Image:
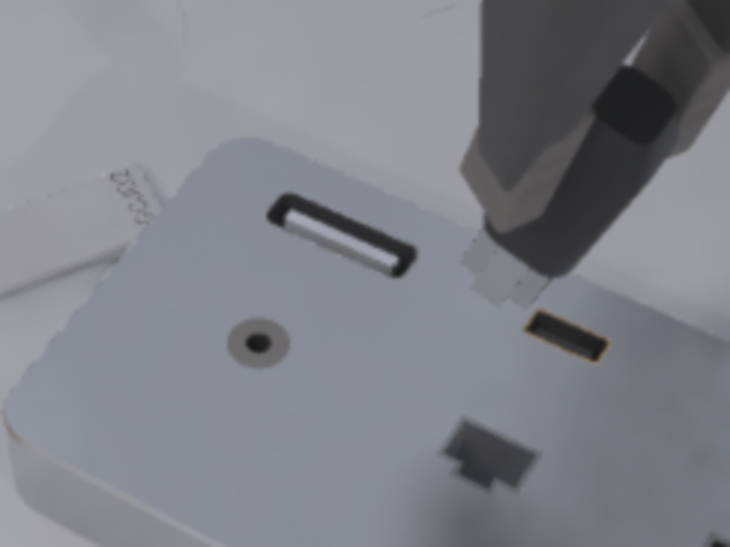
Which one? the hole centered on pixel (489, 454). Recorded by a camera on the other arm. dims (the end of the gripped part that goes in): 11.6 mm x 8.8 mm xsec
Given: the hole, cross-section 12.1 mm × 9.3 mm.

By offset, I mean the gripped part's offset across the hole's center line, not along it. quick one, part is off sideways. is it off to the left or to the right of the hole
to the left

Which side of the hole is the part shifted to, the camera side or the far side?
The far side, 11.2 mm.

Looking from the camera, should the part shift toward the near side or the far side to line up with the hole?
Near side

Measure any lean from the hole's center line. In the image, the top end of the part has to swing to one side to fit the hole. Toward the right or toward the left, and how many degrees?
Toward the left, 13°

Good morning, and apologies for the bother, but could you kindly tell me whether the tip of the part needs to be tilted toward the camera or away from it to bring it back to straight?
Toward
